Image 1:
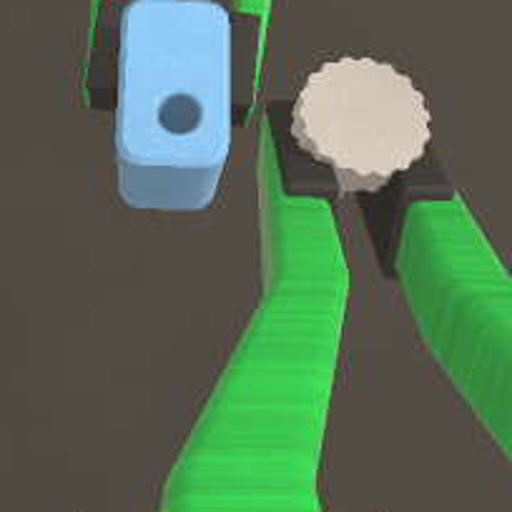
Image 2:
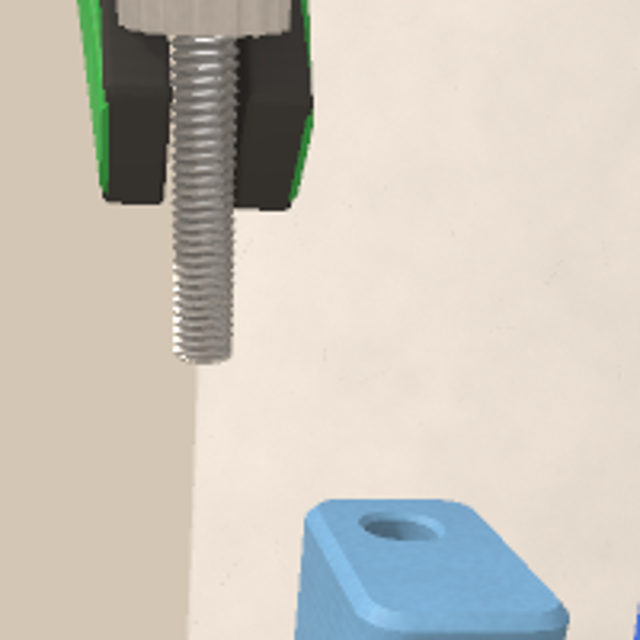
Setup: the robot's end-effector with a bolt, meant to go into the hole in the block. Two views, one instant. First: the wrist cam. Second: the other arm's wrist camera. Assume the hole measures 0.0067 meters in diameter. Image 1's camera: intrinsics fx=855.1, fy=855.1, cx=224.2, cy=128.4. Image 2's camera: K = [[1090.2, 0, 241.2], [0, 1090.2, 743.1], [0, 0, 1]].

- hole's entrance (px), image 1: (178, 112)
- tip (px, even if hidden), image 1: (298, 222)
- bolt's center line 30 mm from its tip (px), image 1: (360, 122)
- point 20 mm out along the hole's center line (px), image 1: (185, 59)
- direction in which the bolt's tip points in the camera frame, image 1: [-0.15, 0.46, 0.88]
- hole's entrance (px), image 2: (401, 525)
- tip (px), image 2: (203, 354)
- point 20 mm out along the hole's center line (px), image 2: (433, 293)
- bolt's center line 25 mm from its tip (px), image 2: (204, 62)
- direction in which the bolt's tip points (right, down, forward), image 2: [-0.02, 0.77, 0.63]
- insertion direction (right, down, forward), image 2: [-0.05, 0.85, 0.52]
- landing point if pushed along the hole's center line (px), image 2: (199, 459)
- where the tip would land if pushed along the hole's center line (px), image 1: (286, 239)
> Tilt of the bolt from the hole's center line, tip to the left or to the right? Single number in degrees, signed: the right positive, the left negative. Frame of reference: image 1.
0
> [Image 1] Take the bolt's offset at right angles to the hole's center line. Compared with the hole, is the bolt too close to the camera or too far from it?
Too close
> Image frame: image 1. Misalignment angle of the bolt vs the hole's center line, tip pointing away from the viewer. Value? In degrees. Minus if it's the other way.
-8
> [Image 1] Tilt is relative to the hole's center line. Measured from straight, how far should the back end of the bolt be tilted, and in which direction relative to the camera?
8°, toward the camera
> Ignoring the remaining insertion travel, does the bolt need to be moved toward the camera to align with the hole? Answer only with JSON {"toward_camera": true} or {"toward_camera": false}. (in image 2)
{"toward_camera": true}
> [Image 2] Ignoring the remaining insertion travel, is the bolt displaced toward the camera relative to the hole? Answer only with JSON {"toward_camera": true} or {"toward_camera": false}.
{"toward_camera": false}
